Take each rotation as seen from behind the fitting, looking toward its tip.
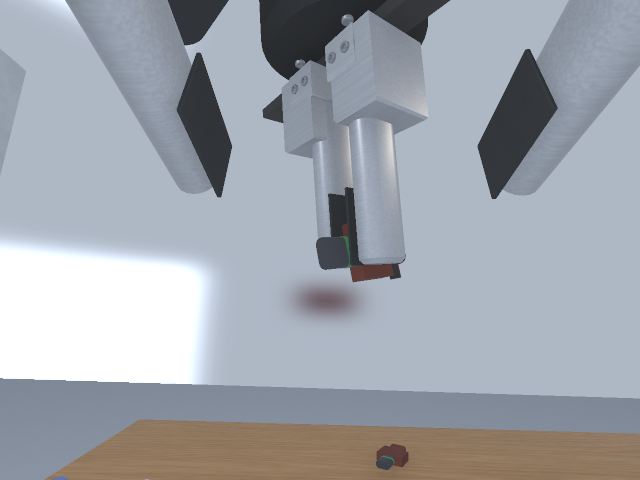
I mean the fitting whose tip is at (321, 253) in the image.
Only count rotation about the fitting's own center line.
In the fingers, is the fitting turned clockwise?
yes
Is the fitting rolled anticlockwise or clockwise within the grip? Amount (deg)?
clockwise, 7°
